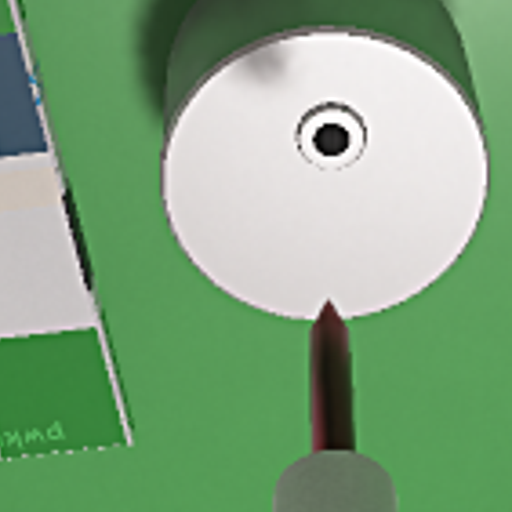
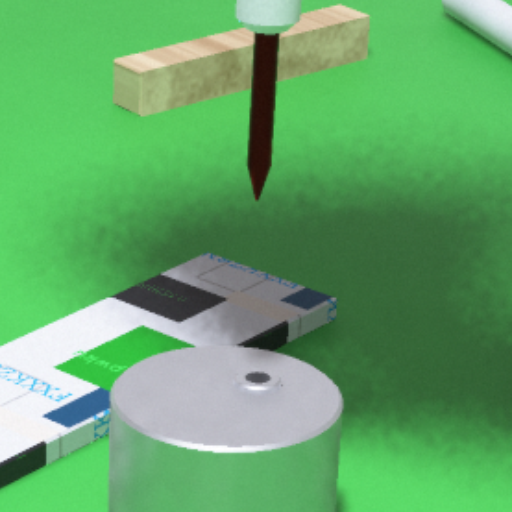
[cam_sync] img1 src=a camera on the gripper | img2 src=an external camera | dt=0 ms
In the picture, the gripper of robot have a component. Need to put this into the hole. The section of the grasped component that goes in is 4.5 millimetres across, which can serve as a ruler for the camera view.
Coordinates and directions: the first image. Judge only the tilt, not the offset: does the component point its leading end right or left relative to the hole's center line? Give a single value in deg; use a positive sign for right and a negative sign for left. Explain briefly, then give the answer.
Leading end at (328,302)
30 mm back along its center line: (333,469)
If it were straight, that would be at (341,479)
The difference has a component of 6.8 px left
At about 10.42 px/mm, that's 6.8 / 10.42 = 0.7 mm
Its rear end leans asin(0.7 / 30) = 1° that way, so its leading end points right
So: 1
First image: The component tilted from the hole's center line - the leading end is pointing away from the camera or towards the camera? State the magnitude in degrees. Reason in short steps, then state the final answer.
Leading end at (328,302)
30 mm back along its center line: (333,469)
If it were straight, that would be at (341,479)
The difference has a component of 10.0 px towards the camera
At about 7.88 px/mm, that's 10.0 / 7.88 = 1.3 mm
Its rear end leans asin(1.3 / 30) = 2° that way, so its leading end points away from the camera
So: 2° away
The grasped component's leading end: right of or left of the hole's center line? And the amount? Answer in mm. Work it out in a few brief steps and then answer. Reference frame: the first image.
Leading end at (328,302), hole at (331,139)
Gap along the axis ≈ 36.0 mm
Pushed straight in, it lands at (316,144)
Its miss has a component of 15.8 px left
Scale that way ≈ 7.76 px/mm
Offset = 15.8 / 7.76 = 2.0 mm
So: 2.0 mm left
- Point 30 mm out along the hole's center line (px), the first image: (343,268)
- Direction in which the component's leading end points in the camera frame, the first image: [-0.02, -0.63, 0.78]
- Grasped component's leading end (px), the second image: (256,199)
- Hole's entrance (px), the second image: (257,377)
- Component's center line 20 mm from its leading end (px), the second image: (263,95)
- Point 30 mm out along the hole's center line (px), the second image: (265,232)
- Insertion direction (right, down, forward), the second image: [0.01, 0.87, 0.49]
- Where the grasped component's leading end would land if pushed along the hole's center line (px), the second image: (248,374)
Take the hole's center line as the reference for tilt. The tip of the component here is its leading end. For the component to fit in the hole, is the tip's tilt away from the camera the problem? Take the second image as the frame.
No
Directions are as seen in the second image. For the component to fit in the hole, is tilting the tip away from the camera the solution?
Yes
